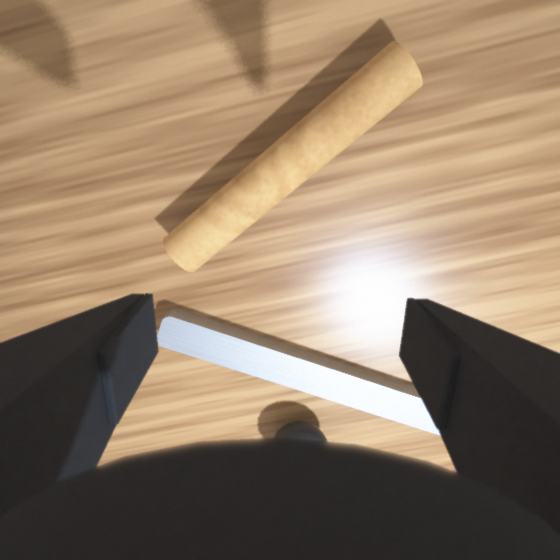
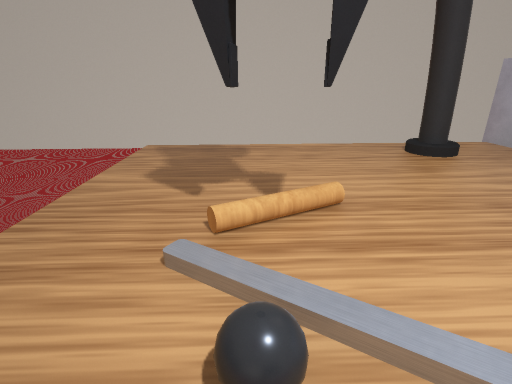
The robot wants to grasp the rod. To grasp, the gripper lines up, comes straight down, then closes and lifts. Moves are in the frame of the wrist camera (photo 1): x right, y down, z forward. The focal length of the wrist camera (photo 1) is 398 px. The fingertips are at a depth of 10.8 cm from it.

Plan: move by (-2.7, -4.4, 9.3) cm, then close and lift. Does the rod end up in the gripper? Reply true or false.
false

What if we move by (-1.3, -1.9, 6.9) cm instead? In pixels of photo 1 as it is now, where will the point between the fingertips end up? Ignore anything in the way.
(250, 264)

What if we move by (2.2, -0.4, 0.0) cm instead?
(360, 309)

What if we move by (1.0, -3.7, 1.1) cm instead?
(311, 199)

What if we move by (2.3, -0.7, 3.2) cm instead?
(343, 293)
